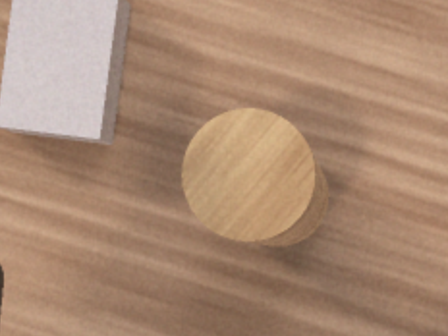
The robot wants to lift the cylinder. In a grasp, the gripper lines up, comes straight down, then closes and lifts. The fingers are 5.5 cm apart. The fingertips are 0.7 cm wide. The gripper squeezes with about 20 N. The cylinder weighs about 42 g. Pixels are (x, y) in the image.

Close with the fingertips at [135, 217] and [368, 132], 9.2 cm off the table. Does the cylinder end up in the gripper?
Yes.
